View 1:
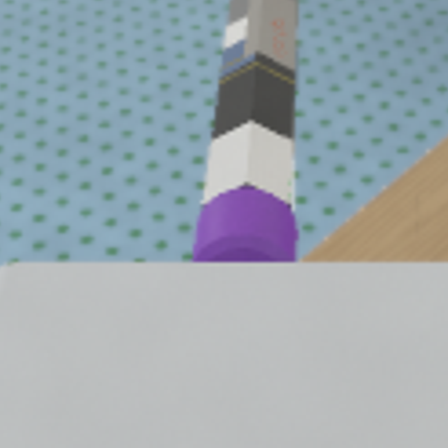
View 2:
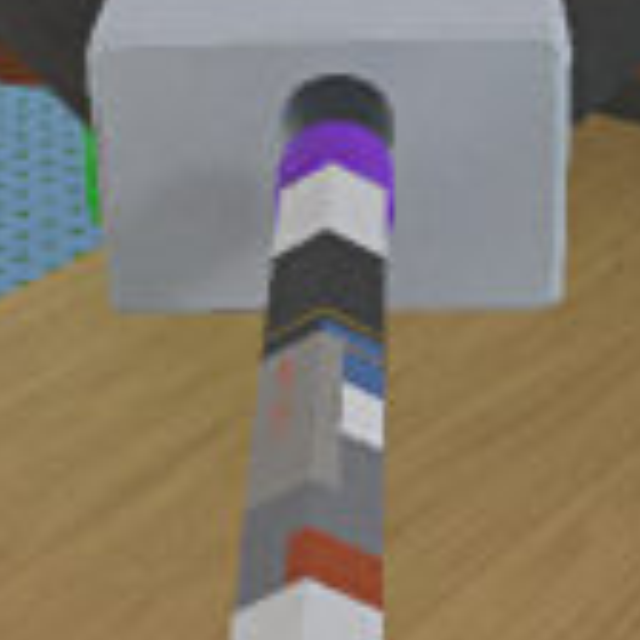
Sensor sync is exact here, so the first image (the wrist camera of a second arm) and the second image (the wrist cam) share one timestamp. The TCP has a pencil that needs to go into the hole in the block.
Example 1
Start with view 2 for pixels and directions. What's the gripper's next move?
It's lined up and straight, so slide it straight in.

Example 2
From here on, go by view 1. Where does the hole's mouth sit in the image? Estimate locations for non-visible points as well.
[239, 343]

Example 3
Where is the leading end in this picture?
[243, 284]

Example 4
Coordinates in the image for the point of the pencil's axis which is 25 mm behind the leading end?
[252, 157]

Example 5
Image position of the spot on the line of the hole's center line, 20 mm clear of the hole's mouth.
[248, 226]

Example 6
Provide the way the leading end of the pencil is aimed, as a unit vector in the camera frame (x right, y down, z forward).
[0.00, 0.61, -0.79]

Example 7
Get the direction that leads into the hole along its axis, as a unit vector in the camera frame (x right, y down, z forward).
[0.00, 0.61, -0.79]

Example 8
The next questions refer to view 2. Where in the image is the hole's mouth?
[337, 127]

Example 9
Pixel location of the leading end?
[336, 169]

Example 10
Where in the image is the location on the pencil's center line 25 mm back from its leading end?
[328, 291]

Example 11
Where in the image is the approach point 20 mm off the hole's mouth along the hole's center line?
[332, 213]

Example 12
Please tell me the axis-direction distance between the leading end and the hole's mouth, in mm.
9.8

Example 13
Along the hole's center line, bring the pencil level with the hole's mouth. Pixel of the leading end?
[338, 129]

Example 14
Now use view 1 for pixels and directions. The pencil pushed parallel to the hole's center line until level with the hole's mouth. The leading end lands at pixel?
[238, 345]
